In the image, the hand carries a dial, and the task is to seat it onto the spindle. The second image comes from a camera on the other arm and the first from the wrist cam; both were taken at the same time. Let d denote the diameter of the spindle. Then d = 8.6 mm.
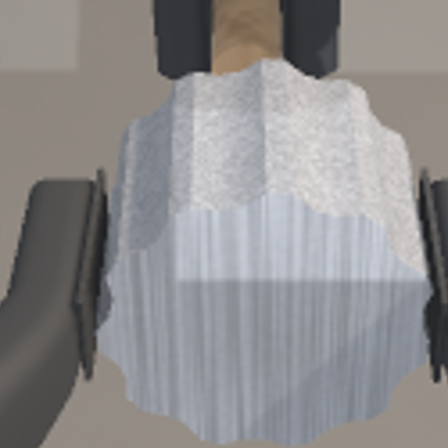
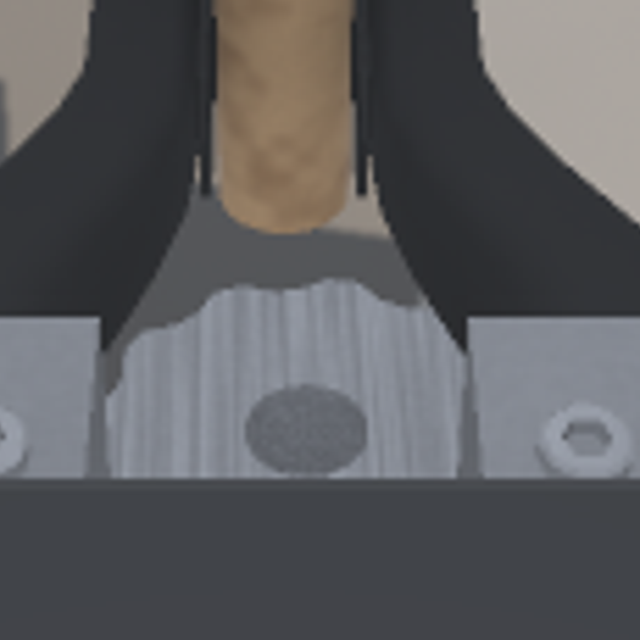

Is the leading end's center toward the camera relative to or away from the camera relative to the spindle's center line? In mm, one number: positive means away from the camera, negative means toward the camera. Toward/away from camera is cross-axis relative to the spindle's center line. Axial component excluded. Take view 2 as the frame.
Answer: 0.1
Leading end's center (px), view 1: (261, 188)
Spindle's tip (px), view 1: (246, 76)
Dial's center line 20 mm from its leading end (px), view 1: (265, 316)
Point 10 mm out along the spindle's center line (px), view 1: (246, 123)
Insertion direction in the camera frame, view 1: [-0.02, -0.61, 0.79]
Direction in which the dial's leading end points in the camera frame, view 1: [-0.03, -0.61, 0.79]
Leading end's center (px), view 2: (306, 429)
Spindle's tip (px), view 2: (284, 190)
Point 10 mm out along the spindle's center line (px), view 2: (284, 303)
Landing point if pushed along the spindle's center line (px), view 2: (307, 189)
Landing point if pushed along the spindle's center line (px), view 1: (260, 76)
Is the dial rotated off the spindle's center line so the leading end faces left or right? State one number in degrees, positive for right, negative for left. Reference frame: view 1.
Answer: -0.6
